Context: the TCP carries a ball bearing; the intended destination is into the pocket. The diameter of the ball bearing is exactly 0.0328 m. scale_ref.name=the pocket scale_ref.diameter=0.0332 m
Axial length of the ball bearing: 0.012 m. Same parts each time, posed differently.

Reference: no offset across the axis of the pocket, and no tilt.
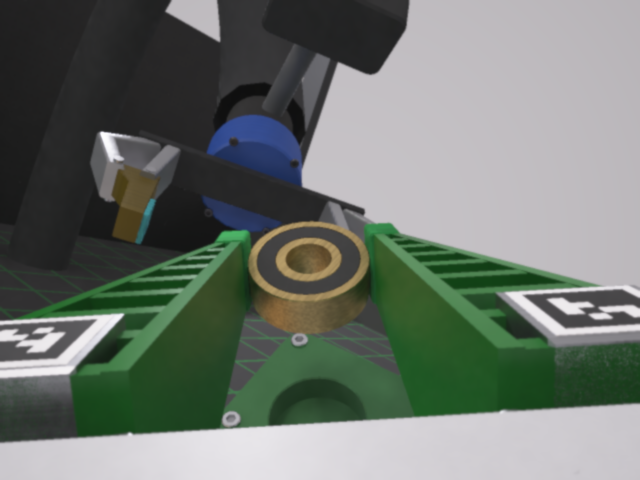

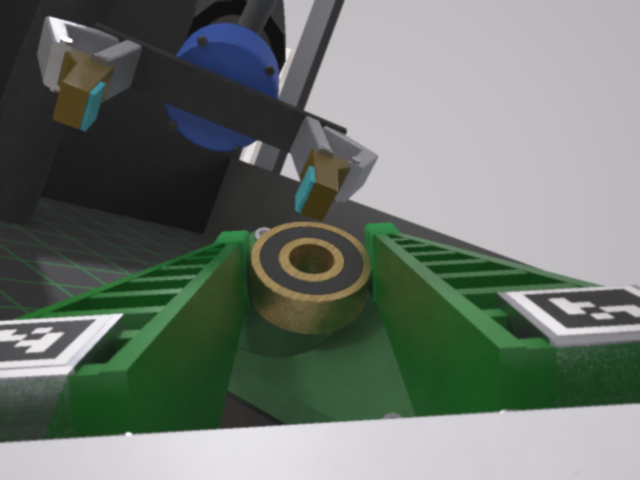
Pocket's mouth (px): [280, 311]
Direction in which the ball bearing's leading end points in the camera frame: [-0.11, 0.77, 0.62]

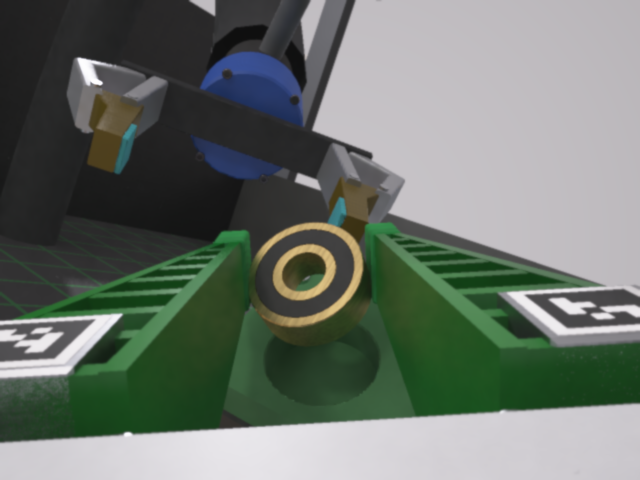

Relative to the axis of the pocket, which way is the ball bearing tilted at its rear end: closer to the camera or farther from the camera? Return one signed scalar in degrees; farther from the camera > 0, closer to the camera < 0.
-14
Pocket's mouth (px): [321, 356]
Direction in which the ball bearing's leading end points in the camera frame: [0.26, 0.56, 0.78]

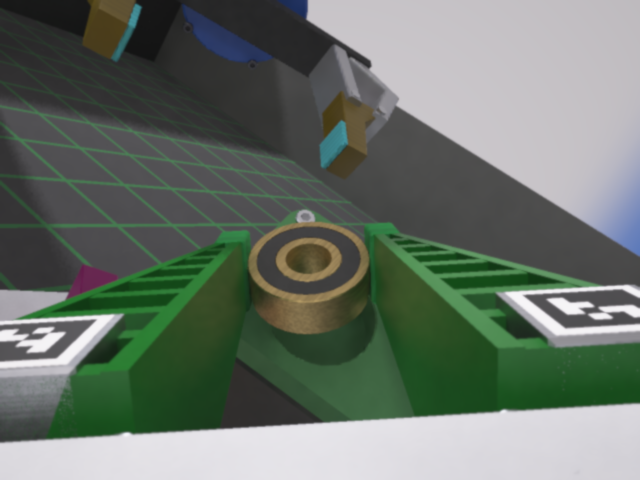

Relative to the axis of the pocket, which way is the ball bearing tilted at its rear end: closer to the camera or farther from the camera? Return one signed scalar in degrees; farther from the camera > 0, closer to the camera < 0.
12
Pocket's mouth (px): [323, 312]
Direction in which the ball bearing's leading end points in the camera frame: [0.03, 0.77, 0.63]

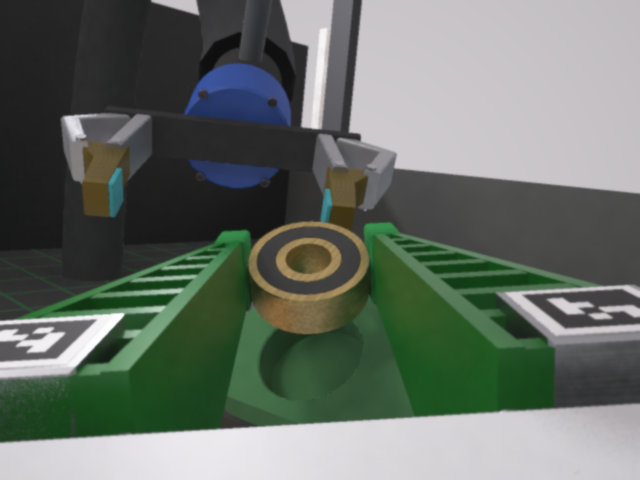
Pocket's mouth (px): [309, 352]
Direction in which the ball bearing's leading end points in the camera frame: [0.03, 0.77, 0.63]

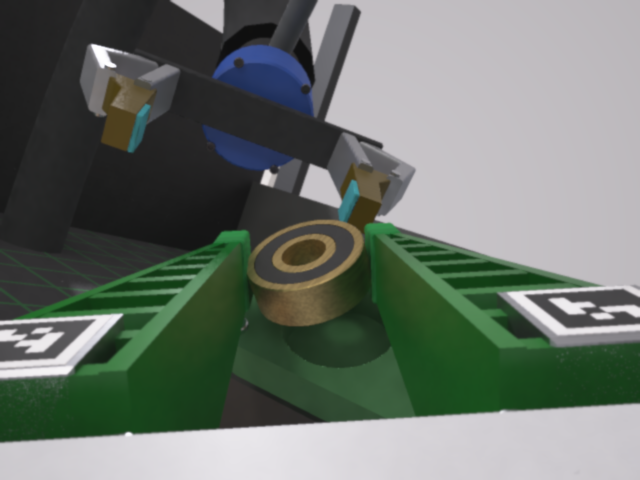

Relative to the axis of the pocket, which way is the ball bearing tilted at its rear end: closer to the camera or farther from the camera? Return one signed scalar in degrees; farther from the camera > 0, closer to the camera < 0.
5
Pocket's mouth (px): [339, 322]
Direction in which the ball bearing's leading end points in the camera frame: [0.25, 0.83, 0.51]

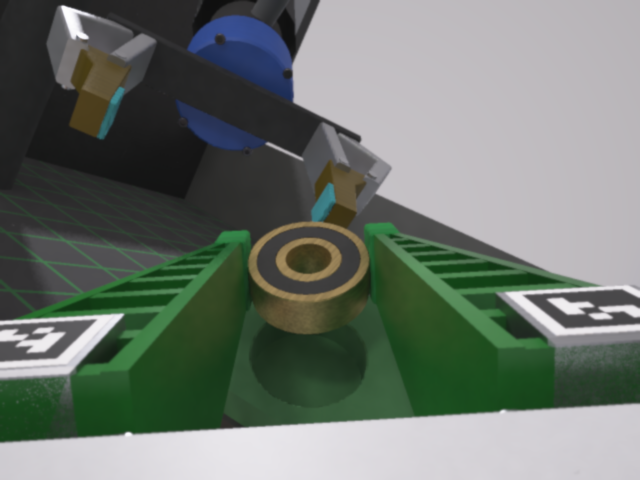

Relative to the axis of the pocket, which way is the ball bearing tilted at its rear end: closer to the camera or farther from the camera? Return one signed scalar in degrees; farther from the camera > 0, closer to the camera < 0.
3
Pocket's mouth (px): [309, 354]
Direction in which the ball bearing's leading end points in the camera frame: [0.03, 0.77, 0.63]
